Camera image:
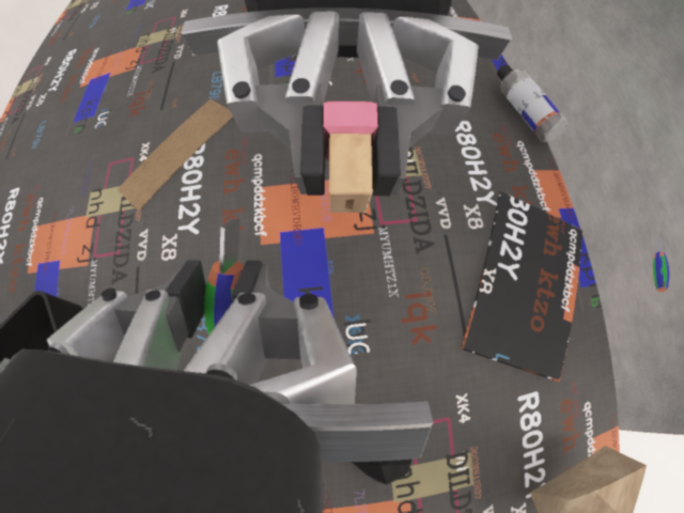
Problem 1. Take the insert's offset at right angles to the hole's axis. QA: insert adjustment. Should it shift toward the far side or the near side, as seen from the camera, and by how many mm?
Near side, 16 mm
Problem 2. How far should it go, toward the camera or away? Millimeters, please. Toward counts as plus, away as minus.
+16 mm
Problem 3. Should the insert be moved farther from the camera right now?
No
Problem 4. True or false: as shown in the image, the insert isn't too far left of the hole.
False
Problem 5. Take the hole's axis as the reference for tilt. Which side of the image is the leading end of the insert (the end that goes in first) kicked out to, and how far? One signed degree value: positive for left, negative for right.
-5°
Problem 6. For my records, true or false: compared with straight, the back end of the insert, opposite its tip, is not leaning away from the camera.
False
